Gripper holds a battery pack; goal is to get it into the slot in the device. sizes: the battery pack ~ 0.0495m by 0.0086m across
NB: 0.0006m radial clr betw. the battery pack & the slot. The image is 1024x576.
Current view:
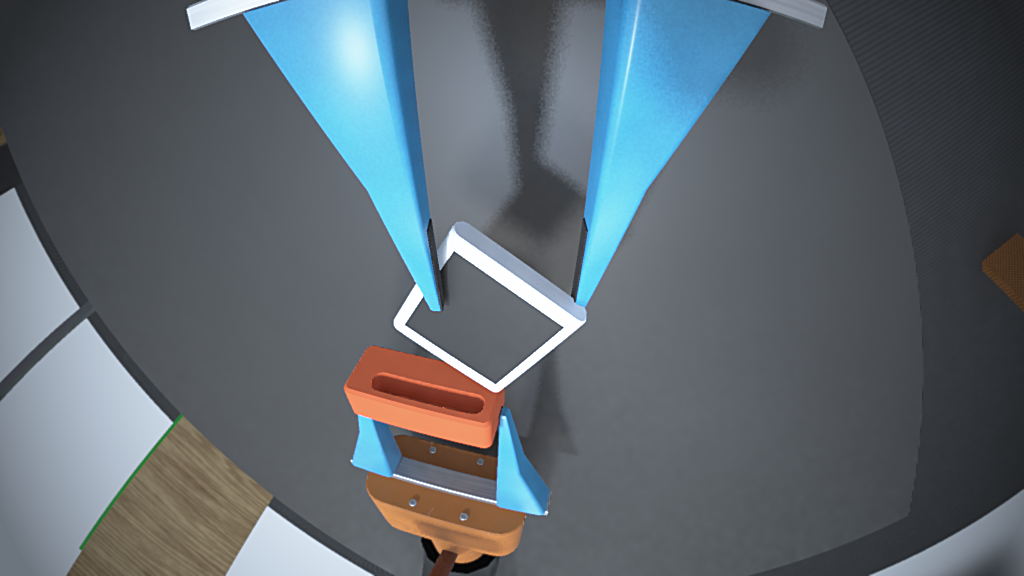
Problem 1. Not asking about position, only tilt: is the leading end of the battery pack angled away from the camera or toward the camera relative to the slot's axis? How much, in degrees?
Away, 16°
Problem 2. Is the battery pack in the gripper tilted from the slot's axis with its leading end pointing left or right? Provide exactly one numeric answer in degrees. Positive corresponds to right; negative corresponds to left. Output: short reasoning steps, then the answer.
Leading end at (449, 353)
50 mm back along its center line: (518, 277)
If it were straight, that would be at (437, 244)
The difference has a component of 73.7 px right
At about 3.28 px/mm, that's 73.7 / 3.28 = 22.5 mm
Its tail end leans asin(22.5 / 50) = 27° that way, so its leading end points left
Final answer: -27
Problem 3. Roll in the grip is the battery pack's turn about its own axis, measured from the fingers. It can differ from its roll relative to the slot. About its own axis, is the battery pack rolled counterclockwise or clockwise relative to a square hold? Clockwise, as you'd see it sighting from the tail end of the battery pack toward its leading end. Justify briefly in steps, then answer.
Across its leading end, its midline runs from (396, 318) to (500, 386)
Square in the fingers, that would run from (390, 334) to (503, 370)
So it's rolled about 19° clockwise
Final answer: Clockwise
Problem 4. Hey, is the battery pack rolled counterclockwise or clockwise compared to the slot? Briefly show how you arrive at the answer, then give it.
Across its leading end, its midline runs from (396, 318) to (500, 386)
Matched to the slot, that would run from (395, 321) to (501, 383)
So it's rolled about 3° clockwise
Final answer: Clockwise
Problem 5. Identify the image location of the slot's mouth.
(425, 392)
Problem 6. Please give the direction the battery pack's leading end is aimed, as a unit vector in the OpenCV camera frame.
[-0.52, 0.57, 0.63]
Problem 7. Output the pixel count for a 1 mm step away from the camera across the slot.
1.9
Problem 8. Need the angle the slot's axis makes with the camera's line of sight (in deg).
37°
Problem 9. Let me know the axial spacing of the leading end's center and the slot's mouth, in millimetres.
22.0 mm
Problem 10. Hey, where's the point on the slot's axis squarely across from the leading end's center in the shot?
(418, 359)
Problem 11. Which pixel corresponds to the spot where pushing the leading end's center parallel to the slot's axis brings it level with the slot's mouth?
(453, 387)
